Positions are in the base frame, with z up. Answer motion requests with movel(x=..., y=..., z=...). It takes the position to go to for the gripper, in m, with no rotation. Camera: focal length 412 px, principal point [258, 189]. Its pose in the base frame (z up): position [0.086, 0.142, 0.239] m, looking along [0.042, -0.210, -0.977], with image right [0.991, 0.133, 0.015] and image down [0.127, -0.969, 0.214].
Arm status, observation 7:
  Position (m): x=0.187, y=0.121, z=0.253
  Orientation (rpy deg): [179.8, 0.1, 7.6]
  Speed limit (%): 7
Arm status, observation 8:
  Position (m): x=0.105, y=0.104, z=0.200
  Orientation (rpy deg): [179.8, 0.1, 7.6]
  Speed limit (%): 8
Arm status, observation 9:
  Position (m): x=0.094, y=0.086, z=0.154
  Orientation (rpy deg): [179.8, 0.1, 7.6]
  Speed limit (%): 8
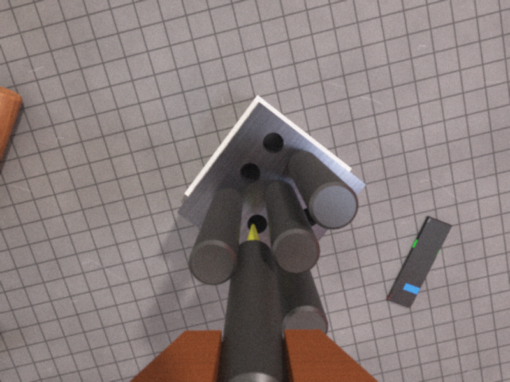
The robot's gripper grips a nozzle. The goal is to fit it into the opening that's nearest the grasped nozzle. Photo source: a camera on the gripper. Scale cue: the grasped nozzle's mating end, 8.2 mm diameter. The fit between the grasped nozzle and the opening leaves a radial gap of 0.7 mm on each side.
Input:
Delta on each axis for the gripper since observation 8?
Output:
x=-0.011, y=-0.018, z=-0.046
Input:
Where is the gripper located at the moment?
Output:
x=0.094, y=0.086, z=0.154
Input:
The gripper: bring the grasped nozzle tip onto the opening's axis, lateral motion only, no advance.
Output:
movel(x=0.096, y=0.084, z=0.154)
